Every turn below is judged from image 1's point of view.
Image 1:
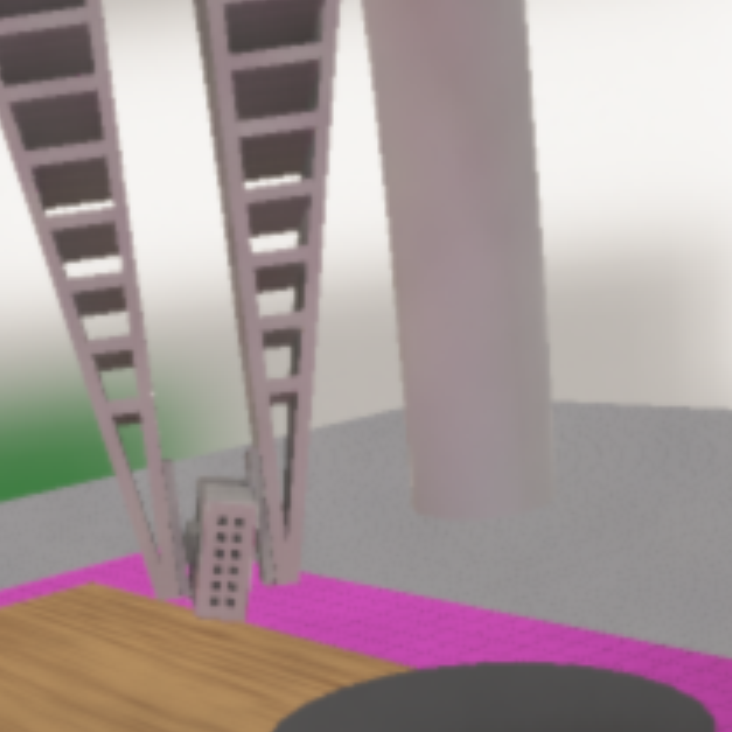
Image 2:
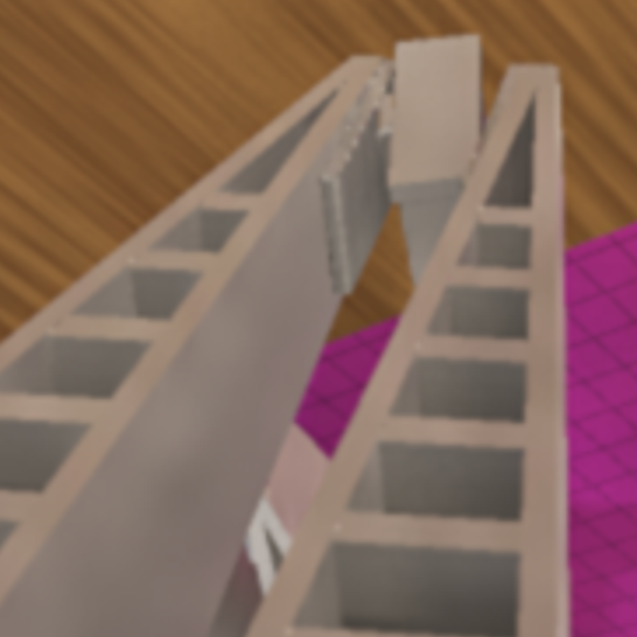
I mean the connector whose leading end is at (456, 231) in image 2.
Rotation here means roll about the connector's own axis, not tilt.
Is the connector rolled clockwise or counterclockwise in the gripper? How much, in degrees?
12.7 degrees clockwise

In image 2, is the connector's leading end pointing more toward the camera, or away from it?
Away
